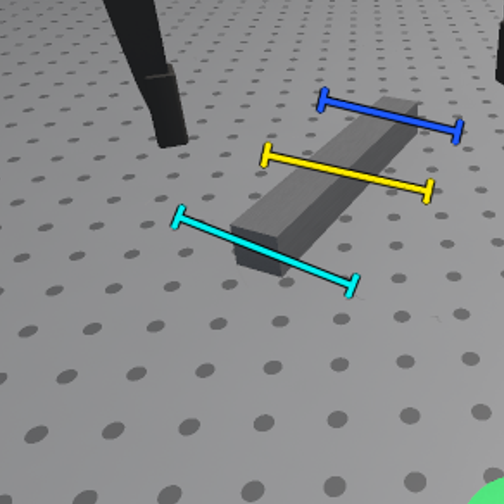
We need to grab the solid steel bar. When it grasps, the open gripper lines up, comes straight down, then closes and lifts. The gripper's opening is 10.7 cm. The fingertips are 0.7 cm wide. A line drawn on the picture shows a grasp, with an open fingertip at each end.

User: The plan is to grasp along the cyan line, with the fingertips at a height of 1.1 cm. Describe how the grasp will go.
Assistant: It swings in the fingers, since they grip too far from its center of mass.
